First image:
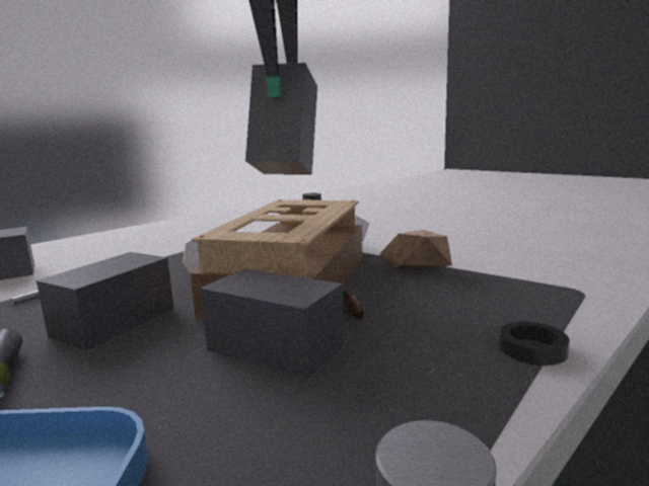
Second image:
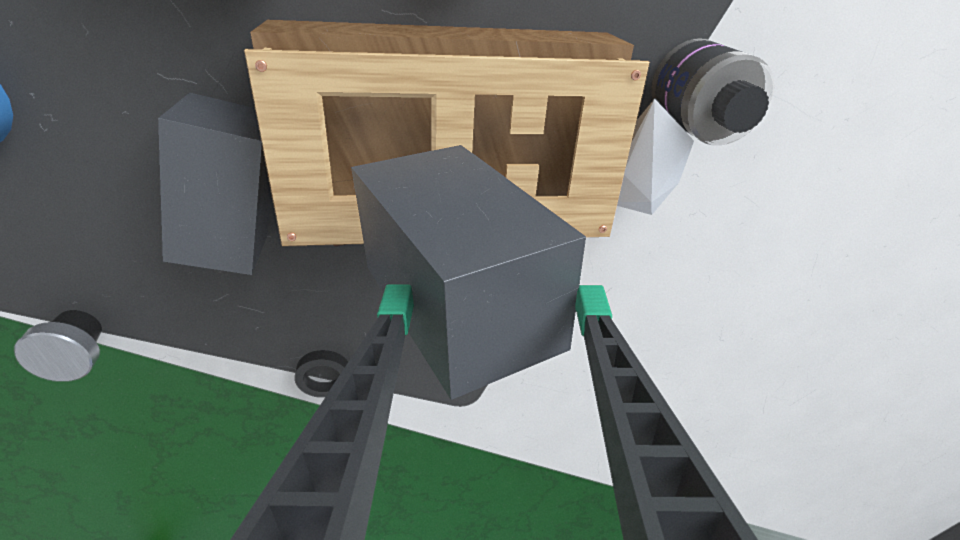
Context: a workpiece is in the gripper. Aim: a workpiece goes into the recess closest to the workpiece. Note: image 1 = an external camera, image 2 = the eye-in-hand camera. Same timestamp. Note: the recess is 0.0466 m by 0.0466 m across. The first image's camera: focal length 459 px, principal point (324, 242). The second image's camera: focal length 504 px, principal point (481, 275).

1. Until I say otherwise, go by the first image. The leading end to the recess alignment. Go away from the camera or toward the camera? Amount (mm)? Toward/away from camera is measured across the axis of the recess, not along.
9.2 mm toward

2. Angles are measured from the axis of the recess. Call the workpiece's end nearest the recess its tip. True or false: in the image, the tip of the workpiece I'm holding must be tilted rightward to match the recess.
True

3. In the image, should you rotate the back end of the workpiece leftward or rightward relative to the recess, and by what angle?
Leftward, 8°

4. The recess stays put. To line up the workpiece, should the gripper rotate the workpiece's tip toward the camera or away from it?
Rotate the tip 19° away from the camera.

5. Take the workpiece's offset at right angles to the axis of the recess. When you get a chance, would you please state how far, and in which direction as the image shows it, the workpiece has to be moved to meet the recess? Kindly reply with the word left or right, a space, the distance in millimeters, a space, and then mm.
left 11.7 mm

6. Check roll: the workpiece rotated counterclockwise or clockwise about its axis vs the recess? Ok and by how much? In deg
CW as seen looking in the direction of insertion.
4° counterclockwise
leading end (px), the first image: (280, 168)
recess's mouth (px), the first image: (269, 224)
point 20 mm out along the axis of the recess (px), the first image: (267, 200)
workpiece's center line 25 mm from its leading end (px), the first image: (282, 138)
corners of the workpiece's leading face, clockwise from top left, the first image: (244, 161), (299, 161), (312, 175), (263, 174)
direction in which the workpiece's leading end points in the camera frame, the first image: [-0.06, 1.00, -0.08]
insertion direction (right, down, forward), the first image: [0.04, 0.97, 0.25]
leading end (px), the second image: (413, 207)
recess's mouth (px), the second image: (380, 150)
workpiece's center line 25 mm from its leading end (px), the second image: (439, 236)
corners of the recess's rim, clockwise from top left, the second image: (321, 96), (431, 98), (431, 196), (333, 197)
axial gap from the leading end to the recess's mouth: 44.0 mm
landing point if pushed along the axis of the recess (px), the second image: (409, 165)
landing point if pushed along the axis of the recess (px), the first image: (283, 221)
